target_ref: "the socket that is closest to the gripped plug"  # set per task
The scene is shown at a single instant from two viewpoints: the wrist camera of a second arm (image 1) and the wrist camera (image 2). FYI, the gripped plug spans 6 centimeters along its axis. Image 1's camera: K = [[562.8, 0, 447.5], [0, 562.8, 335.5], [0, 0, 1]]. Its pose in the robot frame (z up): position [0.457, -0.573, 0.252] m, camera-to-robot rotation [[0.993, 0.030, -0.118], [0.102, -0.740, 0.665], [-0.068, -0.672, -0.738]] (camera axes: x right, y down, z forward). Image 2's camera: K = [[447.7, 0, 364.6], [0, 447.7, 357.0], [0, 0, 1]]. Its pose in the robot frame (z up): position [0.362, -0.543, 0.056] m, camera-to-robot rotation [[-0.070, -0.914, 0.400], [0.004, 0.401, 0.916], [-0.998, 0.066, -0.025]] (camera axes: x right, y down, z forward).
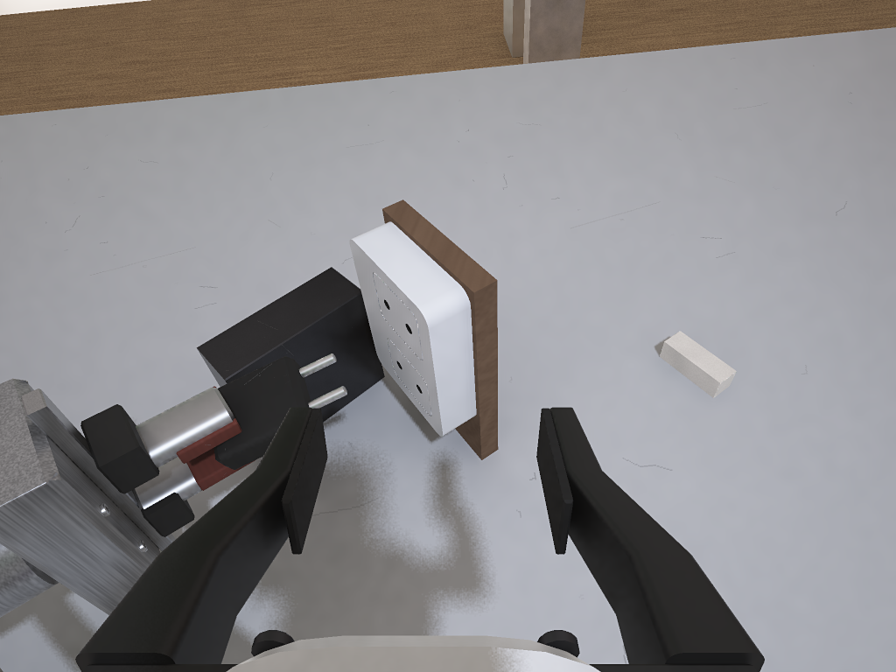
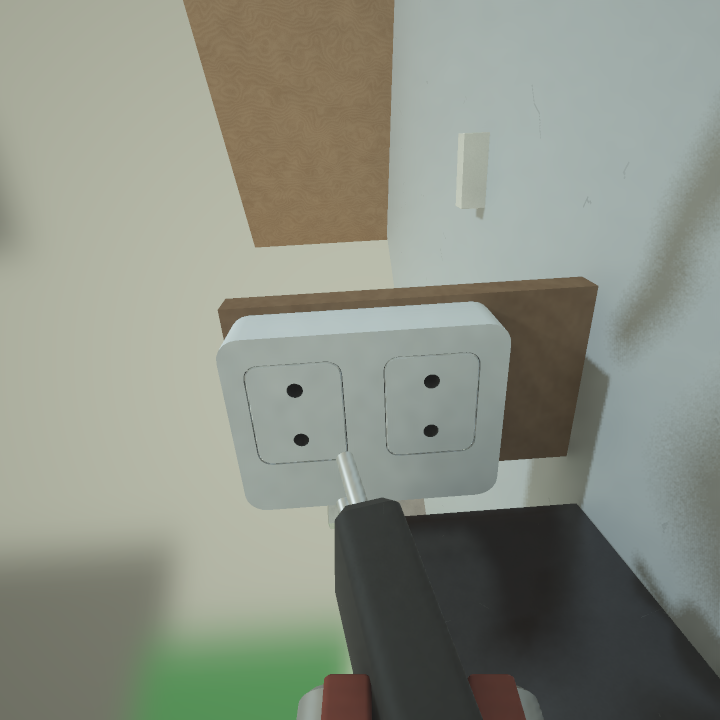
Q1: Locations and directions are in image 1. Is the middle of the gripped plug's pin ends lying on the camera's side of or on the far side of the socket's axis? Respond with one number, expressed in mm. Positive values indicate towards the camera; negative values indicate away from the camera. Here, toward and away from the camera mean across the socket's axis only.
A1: -10

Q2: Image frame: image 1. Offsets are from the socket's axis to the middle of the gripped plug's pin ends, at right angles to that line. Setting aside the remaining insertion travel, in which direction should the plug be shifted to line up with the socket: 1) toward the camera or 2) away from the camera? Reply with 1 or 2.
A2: 1

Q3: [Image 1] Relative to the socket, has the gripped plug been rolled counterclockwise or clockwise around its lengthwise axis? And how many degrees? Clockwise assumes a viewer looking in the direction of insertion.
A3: clockwise, 3°

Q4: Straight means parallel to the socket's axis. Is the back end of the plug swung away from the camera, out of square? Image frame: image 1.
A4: Yes

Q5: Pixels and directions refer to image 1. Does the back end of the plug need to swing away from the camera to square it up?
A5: No

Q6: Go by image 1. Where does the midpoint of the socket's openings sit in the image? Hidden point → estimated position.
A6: (397, 316)

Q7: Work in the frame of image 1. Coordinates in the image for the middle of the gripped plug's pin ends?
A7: (340, 373)

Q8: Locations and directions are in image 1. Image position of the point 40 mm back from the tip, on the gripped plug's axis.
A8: (258, 412)

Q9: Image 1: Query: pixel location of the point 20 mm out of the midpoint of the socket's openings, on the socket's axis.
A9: (358, 337)

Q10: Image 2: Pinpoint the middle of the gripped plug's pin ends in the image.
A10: (343, 479)

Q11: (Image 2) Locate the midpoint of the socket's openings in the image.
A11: (298, 416)

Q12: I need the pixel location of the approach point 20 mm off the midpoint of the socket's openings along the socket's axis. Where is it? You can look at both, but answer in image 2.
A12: (292, 455)

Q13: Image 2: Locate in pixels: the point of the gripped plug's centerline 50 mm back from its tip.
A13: (411, 711)

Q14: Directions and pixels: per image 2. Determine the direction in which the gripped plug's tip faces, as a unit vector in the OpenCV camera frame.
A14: [-0.27, -0.62, 0.74]

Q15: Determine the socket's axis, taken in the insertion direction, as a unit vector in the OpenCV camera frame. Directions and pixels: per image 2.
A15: [-0.05, -0.44, 0.90]

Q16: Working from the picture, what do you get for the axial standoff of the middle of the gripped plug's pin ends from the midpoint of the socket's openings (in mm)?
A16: 33 mm

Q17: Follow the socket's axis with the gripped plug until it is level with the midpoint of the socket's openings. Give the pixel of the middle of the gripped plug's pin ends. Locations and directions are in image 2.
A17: (342, 410)

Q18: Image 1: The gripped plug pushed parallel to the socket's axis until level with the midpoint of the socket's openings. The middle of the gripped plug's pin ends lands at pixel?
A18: (402, 339)

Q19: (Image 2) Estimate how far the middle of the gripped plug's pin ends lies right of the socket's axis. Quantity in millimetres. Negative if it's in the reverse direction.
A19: 14

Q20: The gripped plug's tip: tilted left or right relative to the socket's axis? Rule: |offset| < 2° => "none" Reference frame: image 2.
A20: left

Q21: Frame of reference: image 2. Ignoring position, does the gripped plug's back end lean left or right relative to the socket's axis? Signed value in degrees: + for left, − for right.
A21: -14
